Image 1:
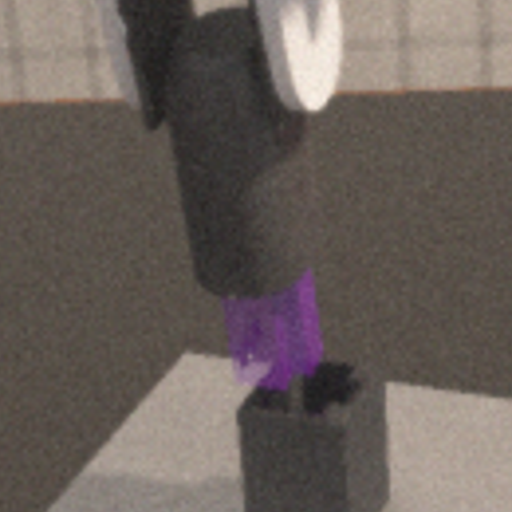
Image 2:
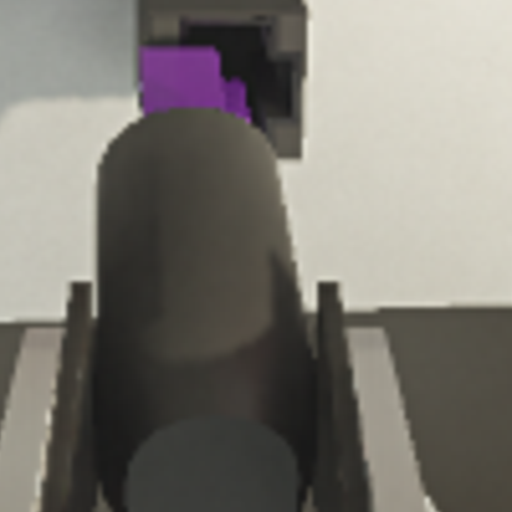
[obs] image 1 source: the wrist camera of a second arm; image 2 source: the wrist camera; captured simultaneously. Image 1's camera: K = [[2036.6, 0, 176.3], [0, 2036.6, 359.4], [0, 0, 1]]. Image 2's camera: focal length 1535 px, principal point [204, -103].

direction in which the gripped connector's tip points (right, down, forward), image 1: [0.16, 0.82, 0.55]
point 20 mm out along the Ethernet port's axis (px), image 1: [301, 244]
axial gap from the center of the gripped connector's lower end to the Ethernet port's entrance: 3 mm
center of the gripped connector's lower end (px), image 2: [179, 105]
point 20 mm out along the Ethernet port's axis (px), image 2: [254, 198]

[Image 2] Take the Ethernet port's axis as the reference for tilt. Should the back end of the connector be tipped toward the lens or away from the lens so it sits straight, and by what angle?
Toward the lens, 5°

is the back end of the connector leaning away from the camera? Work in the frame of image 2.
yes
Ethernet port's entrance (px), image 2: [227, 89]
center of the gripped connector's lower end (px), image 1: [276, 361]
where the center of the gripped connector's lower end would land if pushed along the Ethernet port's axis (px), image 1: [277, 381]
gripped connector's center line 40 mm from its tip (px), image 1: [231, 77]
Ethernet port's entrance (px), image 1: [310, 386]
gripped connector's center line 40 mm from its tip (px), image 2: [206, 432]
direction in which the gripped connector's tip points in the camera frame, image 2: [-0.06, -0.39, 0.92]

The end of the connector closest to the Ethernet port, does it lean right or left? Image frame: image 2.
It leans right.

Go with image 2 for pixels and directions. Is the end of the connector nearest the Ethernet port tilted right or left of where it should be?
right
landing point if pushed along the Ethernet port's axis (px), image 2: [177, 91]
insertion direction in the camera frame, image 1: [0.09, 0.87, 0.49]
